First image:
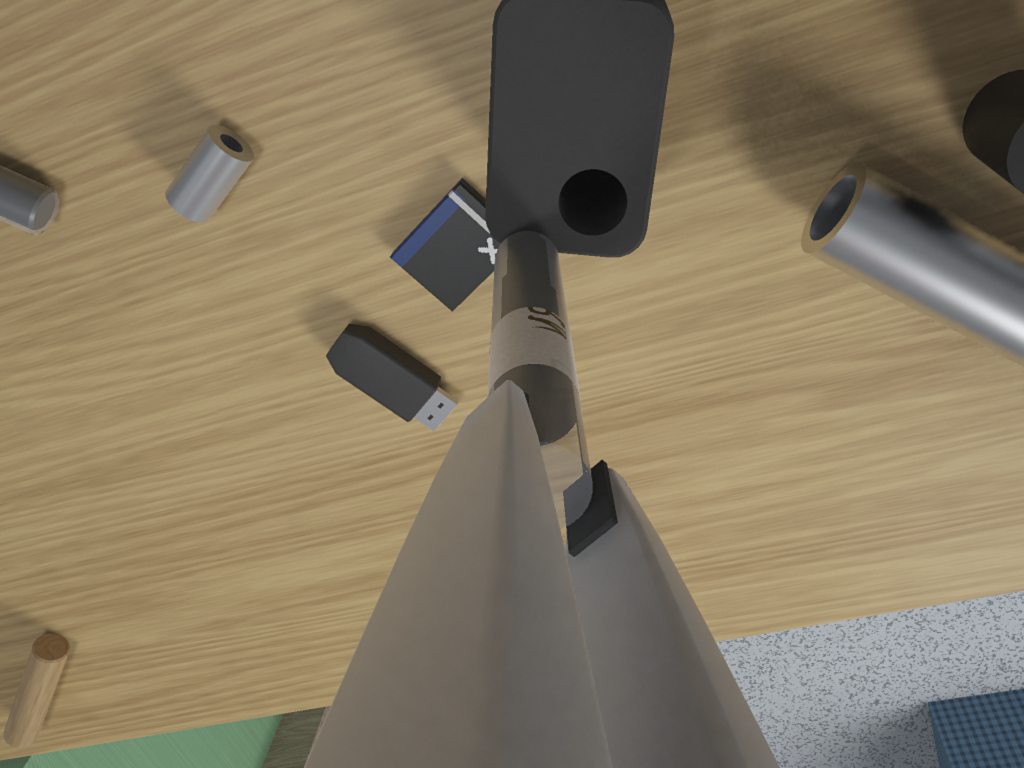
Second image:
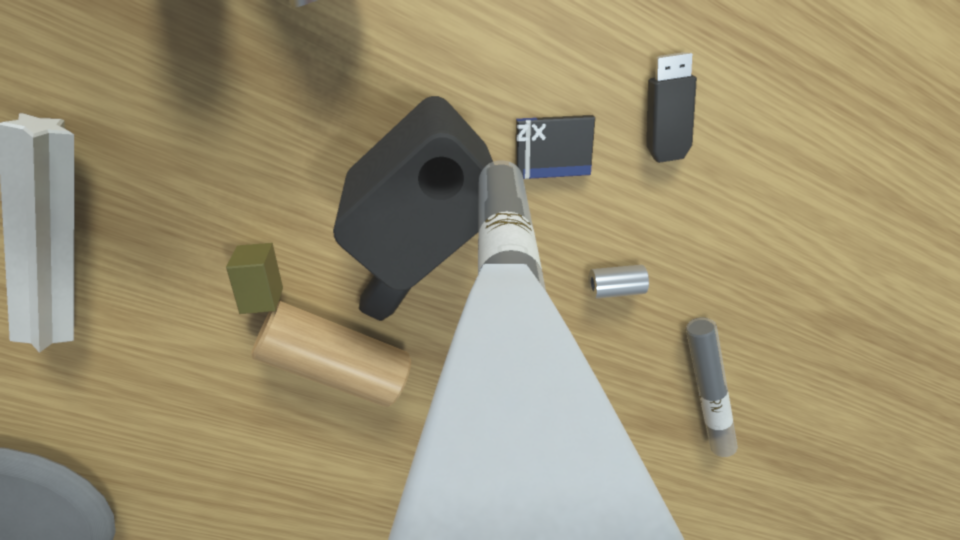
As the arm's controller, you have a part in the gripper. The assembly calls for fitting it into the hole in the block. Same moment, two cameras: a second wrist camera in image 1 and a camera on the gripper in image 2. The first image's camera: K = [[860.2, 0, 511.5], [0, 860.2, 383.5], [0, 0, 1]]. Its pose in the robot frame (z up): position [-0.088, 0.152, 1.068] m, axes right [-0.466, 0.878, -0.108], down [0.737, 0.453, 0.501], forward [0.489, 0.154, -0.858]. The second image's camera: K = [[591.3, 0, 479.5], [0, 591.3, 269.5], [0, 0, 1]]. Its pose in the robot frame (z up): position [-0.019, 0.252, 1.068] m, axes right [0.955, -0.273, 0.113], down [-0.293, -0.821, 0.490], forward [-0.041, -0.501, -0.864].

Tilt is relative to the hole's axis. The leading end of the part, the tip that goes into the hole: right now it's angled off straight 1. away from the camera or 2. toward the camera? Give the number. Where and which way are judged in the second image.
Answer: 1

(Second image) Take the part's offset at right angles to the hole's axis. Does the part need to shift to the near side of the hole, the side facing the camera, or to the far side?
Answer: near

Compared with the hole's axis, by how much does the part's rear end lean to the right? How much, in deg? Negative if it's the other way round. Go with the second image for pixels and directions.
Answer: -6

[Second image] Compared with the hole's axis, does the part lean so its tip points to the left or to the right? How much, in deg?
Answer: 6 deg right

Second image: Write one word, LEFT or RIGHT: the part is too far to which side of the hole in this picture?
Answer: RIGHT

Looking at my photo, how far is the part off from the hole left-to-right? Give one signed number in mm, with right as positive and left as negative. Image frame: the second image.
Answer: +20 mm
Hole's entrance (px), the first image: [592, 202]
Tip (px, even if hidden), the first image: [526, 260]
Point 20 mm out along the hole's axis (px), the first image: [590, 233]
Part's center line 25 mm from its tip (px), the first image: [528, 299]
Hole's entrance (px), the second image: [441, 178]
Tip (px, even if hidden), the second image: [500, 181]
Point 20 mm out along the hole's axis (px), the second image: [444, 201]
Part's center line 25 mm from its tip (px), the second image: [503, 207]
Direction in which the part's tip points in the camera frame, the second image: [0.00, -0.46, 0.89]
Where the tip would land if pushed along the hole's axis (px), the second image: [500, 179]
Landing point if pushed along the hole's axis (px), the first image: [527, 257]
